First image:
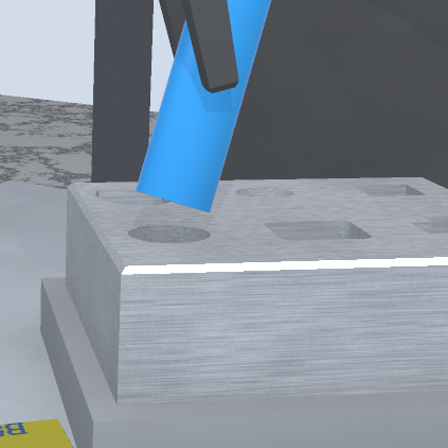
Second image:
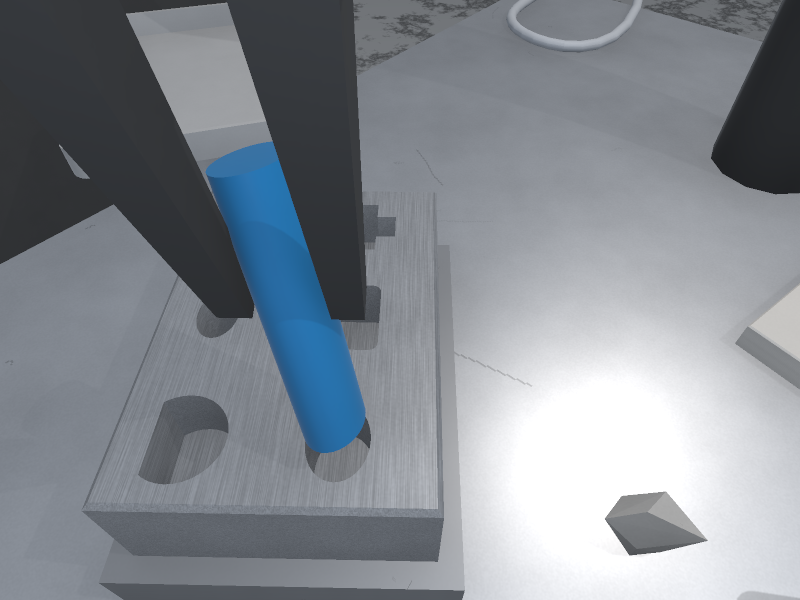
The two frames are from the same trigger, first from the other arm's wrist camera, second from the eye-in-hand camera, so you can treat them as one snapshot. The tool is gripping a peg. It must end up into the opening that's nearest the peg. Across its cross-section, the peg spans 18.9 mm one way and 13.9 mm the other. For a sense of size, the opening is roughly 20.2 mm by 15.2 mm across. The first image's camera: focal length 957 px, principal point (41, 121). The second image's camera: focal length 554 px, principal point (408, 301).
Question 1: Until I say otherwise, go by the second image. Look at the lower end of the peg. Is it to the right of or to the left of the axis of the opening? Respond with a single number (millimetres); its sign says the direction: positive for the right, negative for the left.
0.1
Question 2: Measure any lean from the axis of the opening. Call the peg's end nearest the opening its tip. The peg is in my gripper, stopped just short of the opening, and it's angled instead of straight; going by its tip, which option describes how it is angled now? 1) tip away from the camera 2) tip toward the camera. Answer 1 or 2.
2
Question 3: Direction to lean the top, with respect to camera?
Toward the camera.
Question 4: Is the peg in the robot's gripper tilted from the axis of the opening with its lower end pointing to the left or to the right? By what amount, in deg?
5.4° right
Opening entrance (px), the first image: (169, 233)
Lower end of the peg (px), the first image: (172, 201)
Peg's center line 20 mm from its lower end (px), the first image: (195, 122)
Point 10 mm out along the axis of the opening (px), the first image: (170, 193)
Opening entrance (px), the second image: (338, 440)
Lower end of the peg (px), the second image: (334, 420)
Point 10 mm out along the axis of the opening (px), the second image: (333, 418)
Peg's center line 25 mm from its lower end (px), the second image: (304, 328)
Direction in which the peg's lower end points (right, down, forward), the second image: [0.17, 0.85, 0.51]
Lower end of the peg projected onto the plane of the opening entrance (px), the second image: (338, 437)
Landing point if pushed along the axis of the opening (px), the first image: (171, 233)
